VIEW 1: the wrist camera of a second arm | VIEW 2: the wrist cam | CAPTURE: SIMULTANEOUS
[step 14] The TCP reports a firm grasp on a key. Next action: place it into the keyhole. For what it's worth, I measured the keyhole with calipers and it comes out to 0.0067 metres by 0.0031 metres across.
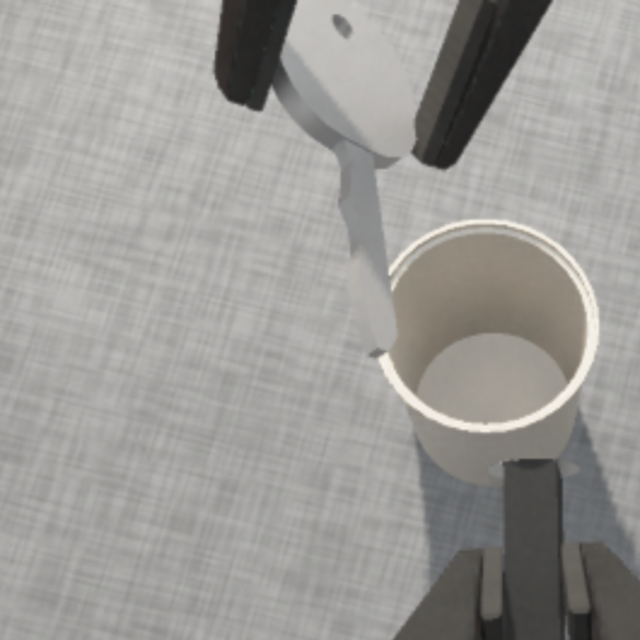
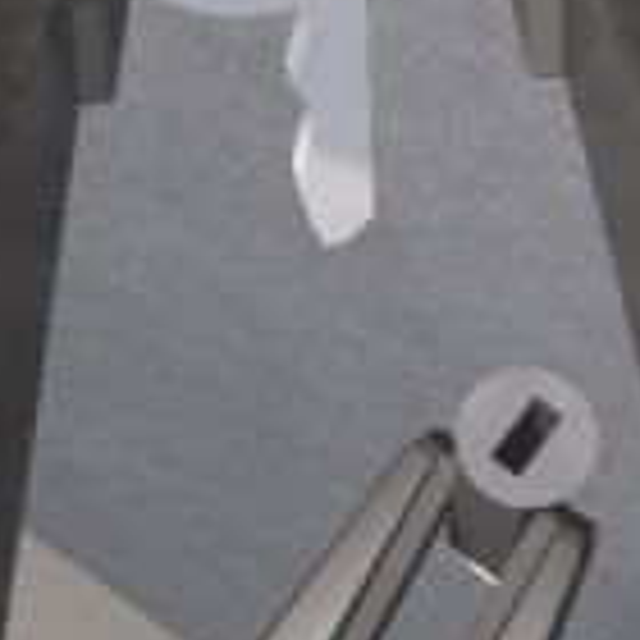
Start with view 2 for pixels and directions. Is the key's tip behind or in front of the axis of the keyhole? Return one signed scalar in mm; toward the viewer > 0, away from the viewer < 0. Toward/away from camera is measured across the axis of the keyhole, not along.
-11.0
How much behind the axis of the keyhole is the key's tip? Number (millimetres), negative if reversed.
11.0
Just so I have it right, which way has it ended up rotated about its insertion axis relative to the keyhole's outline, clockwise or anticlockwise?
Clockwise
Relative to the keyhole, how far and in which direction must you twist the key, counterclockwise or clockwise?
Twist it 36.4° counterclockwise.
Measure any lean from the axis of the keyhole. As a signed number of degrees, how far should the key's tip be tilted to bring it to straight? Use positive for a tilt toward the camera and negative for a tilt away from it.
-12.7°
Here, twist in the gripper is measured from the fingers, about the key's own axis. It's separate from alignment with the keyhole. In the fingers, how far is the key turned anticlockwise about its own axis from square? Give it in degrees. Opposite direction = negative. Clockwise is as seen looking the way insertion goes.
12.7
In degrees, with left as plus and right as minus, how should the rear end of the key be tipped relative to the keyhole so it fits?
-2.3°
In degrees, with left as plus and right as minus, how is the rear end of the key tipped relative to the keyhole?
+2.3°
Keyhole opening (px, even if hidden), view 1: (533, 469)
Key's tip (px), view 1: (377, 353)
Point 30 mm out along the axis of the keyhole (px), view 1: (529, 250)
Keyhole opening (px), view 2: (526, 436)
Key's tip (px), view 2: (333, 231)
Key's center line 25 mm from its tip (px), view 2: (322, 46)
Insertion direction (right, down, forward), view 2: [-0.01, 0.40, 0.92]
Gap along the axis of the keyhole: 16.5 mm
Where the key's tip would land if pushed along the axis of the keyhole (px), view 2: (335, 293)
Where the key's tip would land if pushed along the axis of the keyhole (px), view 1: (377, 475)
